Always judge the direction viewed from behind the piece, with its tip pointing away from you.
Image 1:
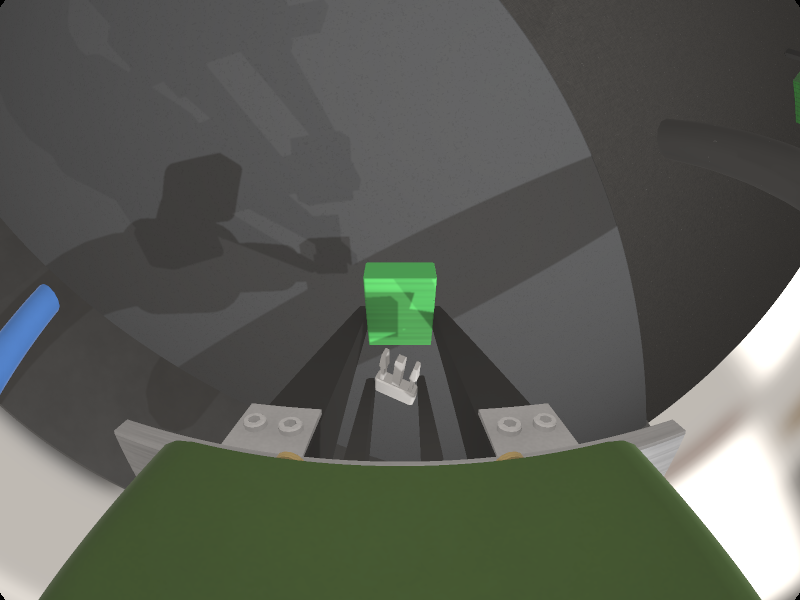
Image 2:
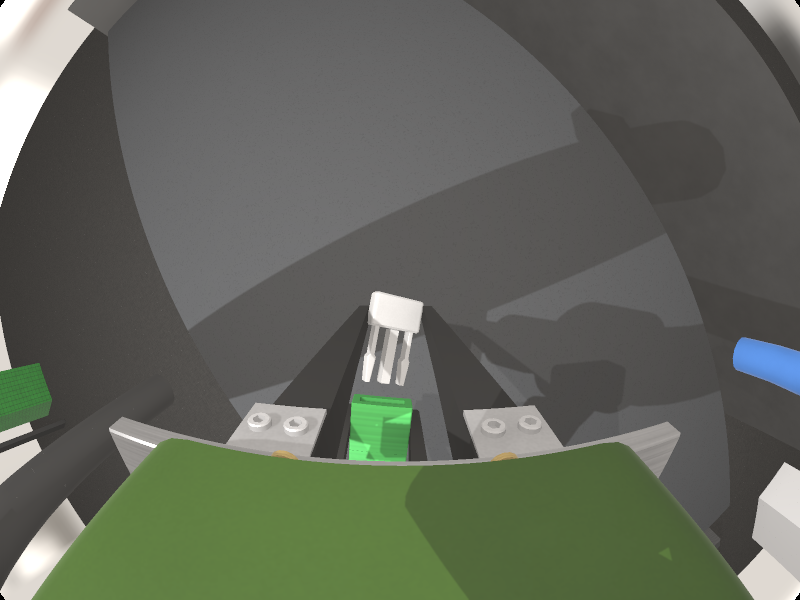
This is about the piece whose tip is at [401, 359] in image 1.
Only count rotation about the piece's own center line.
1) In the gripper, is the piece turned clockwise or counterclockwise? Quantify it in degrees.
Counterclockwise, 25°
